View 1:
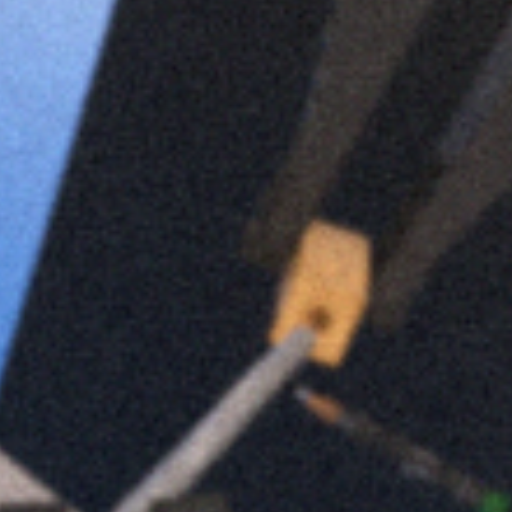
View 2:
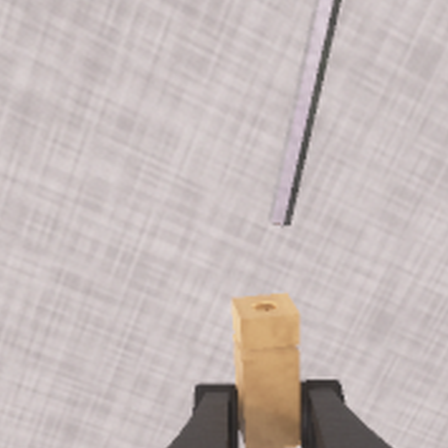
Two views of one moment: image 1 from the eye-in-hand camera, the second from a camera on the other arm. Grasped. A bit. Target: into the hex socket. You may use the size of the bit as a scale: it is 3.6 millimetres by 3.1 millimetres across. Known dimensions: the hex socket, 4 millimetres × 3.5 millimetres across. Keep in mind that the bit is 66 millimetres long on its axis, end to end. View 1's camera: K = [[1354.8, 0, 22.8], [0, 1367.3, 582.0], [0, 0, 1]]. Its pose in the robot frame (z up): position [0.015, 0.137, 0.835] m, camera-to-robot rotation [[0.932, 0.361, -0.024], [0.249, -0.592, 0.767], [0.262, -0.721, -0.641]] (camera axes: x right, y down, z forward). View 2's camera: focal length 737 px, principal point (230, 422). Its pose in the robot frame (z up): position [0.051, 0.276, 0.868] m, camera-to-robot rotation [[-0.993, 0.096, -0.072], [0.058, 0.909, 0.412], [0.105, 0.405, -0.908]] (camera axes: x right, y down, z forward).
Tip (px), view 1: (304, 337)
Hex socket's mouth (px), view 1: (317, 320)
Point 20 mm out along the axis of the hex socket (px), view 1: (310, 380)
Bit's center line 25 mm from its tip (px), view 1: (237, 409)
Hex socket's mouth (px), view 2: (264, 305)
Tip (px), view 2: (278, 223)
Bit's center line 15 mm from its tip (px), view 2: (302, 118)
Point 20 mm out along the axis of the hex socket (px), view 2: (261, 178)
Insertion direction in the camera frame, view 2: [0.05, 0.87, 0.49]
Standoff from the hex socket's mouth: 13.7 mm
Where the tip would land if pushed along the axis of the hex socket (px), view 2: (280, 309)
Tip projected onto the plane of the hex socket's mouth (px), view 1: (310, 299)
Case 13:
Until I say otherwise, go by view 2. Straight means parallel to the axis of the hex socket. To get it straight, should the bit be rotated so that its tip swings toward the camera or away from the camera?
Away from the camera
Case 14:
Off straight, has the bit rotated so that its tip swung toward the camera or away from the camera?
Toward the camera
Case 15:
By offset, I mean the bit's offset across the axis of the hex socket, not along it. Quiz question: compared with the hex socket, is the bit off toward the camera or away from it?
Toward it
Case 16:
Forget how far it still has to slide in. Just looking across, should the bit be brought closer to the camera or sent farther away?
farther away
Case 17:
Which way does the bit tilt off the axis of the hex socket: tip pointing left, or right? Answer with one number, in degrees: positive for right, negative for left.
-13.7
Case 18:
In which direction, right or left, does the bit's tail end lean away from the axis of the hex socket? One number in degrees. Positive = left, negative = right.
-13.7
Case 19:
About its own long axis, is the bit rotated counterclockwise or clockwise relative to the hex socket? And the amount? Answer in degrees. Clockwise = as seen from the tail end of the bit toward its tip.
Hard to tell from this view: probably between 3.0° clockwise and 39.0° counterclockwise. A closer look or another angle would help.
